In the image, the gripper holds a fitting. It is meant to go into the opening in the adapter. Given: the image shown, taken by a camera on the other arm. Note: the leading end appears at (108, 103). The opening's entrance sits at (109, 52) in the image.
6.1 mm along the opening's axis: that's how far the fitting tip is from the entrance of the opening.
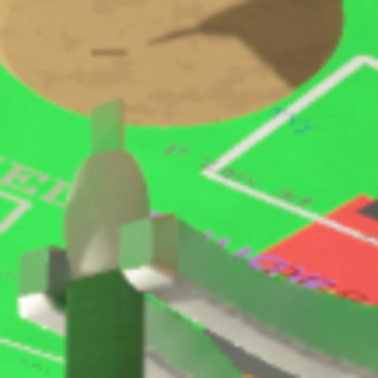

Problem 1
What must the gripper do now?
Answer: Roll the fitting 33° clockwise, as seen from its back end. Then slide it straight in.
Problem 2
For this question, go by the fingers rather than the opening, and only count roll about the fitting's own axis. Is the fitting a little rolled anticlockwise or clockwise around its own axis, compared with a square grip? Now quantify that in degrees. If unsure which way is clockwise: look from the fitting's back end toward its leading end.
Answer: Hard to tell from this view: probably between 9° clockwise and 35° anticlockwise. A closer look or another angle would help.
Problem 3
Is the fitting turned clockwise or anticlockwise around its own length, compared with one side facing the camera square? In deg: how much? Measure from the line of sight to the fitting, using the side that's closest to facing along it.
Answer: Hard to tell from this view: probably between 16° anticlockwise and 59° anticlockwise. I'd look again from closer, or from another side.
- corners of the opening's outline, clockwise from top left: (90, 49), (128, 49), (128, 54), (91, 54)
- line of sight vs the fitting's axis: 60°
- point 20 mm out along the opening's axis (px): (106, 227)
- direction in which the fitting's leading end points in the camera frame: [0.00, -0.93, 0.37]
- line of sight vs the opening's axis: 58°
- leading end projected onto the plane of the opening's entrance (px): (108, 52)
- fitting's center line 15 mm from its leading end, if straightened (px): (105, 237)
